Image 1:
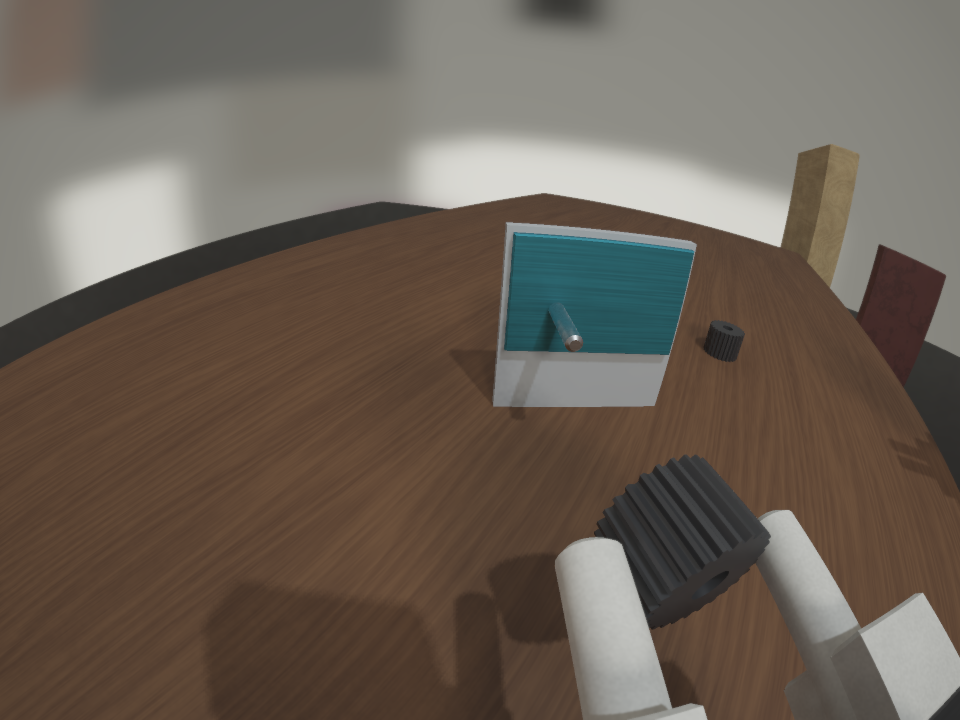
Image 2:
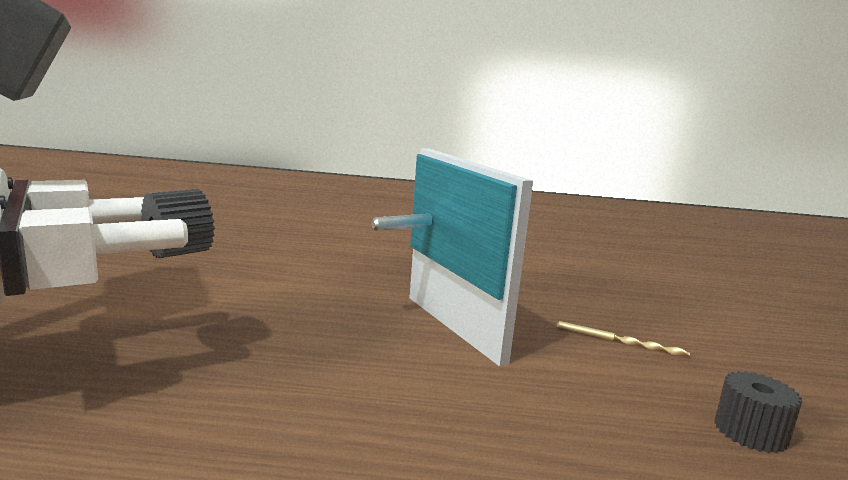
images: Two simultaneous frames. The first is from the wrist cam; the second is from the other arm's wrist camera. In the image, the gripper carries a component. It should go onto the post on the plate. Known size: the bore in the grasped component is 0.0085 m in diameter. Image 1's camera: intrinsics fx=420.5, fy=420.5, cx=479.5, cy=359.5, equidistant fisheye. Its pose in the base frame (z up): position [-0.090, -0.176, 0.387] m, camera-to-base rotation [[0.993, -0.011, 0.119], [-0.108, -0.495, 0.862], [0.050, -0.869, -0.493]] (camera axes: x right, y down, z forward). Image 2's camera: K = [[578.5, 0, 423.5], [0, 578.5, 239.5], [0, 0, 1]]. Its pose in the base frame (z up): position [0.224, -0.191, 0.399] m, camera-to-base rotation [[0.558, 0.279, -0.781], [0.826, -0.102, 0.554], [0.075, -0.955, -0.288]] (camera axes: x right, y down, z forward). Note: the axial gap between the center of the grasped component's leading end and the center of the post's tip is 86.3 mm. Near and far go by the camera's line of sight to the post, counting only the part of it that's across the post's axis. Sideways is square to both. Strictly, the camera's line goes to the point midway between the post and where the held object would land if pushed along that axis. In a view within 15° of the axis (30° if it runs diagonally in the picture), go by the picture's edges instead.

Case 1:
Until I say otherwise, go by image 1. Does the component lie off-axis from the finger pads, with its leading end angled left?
Yes

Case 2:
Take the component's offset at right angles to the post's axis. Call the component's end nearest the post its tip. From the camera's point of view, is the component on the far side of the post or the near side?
The near side

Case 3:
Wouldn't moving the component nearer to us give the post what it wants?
No

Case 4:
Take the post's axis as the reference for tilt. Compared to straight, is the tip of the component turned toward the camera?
Yes

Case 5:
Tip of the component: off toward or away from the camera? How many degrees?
Toward, 7.2°

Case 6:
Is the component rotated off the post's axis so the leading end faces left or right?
Left

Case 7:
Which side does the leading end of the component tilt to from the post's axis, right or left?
Left
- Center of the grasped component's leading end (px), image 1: (654, 506)
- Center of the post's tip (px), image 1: (575, 345)
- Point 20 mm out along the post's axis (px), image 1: (588, 372)
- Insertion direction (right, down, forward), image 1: [-0.05, -0.49, 0.87]
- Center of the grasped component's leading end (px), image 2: (201, 219)
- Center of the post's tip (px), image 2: (373, 224)
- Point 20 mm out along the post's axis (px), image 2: (338, 227)
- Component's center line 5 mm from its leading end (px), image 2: (190, 221)
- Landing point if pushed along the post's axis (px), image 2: (370, 209)
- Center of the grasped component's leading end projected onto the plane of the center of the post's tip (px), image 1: (567, 327)
